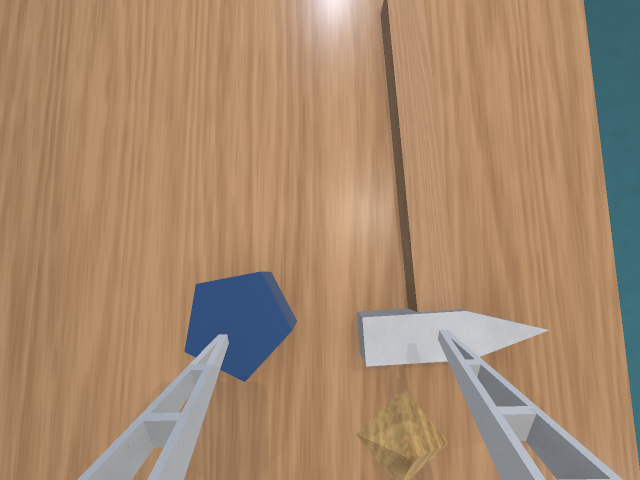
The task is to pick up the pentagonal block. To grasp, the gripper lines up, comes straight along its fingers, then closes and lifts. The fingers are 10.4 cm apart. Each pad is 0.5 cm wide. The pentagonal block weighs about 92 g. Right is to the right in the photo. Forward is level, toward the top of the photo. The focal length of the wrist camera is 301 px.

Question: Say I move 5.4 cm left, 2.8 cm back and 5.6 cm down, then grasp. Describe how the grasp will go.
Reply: It slips out as the fingers close.

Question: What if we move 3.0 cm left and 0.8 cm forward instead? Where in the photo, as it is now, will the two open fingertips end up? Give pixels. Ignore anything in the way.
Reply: [167, 321] and [376, 317]

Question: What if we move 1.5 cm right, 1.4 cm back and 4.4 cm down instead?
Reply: [272, 346] and [436, 342]
